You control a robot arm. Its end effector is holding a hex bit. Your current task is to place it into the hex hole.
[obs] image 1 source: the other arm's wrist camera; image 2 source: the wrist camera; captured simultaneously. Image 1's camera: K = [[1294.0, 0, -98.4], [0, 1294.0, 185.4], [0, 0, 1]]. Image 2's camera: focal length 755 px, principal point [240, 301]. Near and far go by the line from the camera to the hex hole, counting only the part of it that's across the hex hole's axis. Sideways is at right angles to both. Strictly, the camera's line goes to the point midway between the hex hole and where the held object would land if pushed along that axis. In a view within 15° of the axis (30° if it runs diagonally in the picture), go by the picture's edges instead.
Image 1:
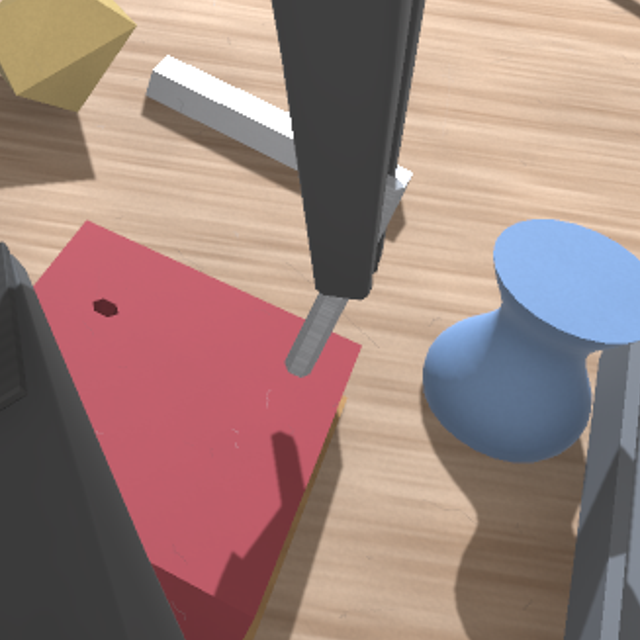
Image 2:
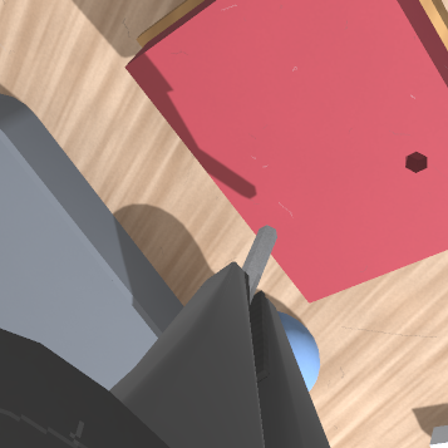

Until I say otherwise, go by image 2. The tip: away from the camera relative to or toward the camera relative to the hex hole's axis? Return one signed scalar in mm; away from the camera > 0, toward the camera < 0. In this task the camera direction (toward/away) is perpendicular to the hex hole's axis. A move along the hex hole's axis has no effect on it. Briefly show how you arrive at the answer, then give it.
Image 2: tip at [268, 232], hex hole at [416, 162]
Image 1: tip at [296, 369], hex hole at [105, 307]
Let g be the gap along the axis, d the offset away from image 2's camera, and s the offset to the right in image 2
s ≈ -25.4 mm
In image 2 it looks 20.0 mm out along the axis: 0.5 g + 0.86 d + 0.14 s = 20.0
In image 1 it looks 1.0 mm out along the axis: 0.79 g + 0.33 d + 0.52 s = 1.0
Solving: g = 8.6 mm, d = 22.4 mm
Final answer: +22.4
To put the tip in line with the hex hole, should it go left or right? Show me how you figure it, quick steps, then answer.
Tip at [268, 232], hex hole at [416, 162]
Gap along the axis ≈ 8.5 mm
Pushed straight in, it lands at [277, 211]
Its miss has a component of 116.5 px left
Scale that way ≈ 4.59 px/mm
Offset = 116.5 / 4.59 = 25.4 mm
Final answer: Right
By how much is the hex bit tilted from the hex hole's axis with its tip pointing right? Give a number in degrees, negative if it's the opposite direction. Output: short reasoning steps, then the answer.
Tip at [268, 232]
10 mm back along its center line: [256, 259]
If it were straight, that would be at [257, 259]
The difference has a component of 0.1 px left
At about 4.69 px/mm, that's 0.1 / 4.69 = 0.0 mm
Its back end leans asin(0.0 / 10) = 0° that way
Final answer: 0
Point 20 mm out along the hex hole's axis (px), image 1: [136, 219]
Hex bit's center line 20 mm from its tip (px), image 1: [343, 277]
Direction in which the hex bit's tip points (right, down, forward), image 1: [-0.19, 0.80, 0.57]
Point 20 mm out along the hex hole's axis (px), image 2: [405, 215]
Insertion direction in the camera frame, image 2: [0.27, -0.63, 0.72]
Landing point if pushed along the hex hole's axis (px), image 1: [279, 405]
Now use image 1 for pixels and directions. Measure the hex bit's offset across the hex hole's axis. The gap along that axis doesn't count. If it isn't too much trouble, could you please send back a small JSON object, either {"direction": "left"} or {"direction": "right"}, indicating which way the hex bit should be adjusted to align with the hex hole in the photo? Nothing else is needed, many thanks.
{"direction": "left"}
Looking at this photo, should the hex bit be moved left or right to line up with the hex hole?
It should be moved left.
